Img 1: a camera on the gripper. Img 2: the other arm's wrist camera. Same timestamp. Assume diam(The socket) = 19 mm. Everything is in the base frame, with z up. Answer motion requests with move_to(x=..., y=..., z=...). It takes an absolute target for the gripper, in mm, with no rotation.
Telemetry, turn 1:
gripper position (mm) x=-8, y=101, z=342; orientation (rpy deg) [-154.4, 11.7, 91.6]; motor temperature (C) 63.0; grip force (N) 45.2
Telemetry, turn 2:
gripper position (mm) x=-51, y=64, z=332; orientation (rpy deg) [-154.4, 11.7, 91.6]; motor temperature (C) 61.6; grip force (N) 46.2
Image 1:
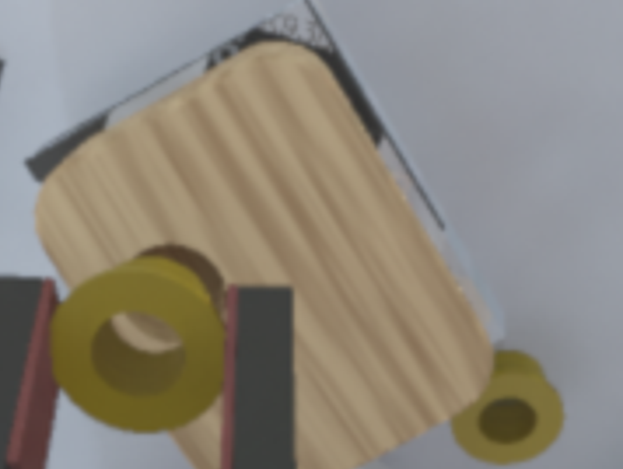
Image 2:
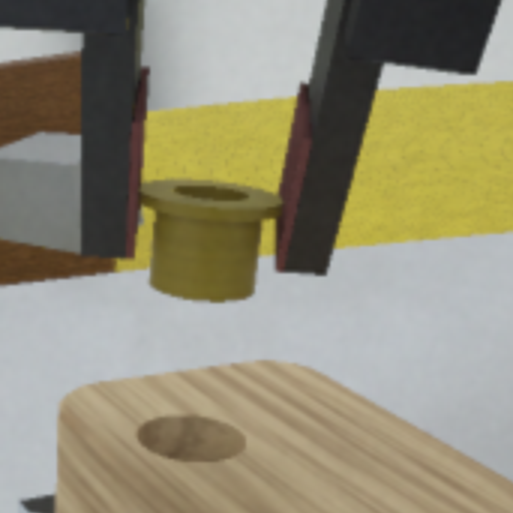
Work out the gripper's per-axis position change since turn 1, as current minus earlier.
x=-43, y=-37, z=-10
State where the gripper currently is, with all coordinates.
x=-51, y=64, z=332
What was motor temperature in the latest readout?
61.6 C
